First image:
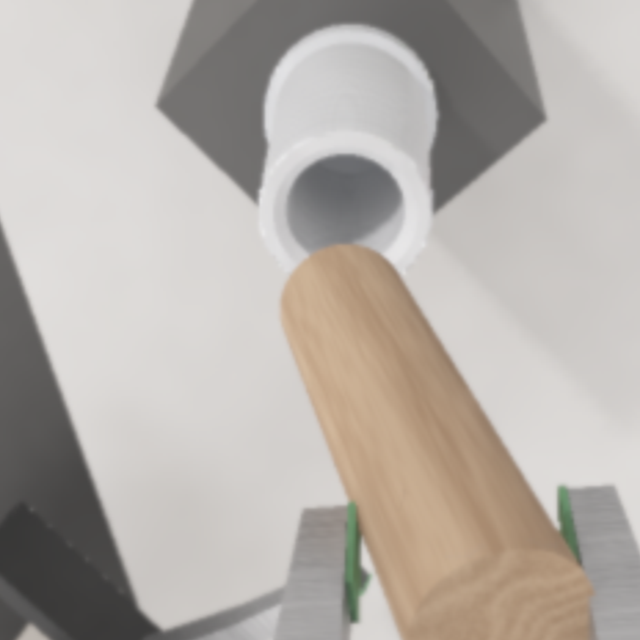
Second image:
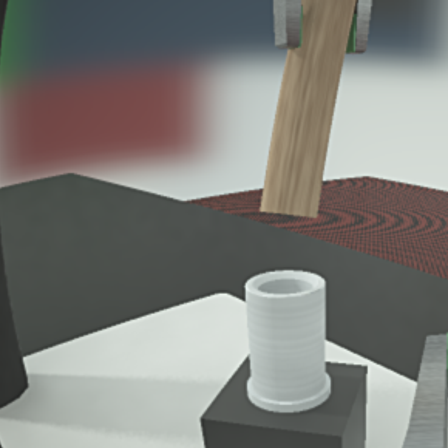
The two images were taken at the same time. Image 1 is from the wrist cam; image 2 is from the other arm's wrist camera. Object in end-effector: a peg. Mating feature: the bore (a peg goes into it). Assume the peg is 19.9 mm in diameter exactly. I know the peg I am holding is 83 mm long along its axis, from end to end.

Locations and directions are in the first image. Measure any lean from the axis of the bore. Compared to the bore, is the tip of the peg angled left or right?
Left.

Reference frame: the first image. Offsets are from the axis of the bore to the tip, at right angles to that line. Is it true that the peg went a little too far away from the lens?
Yes

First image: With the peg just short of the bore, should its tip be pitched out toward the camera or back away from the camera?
Out toward the camera

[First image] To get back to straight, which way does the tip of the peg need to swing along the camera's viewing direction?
Toward the camera

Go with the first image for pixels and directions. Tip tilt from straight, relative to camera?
7° away from the camera.
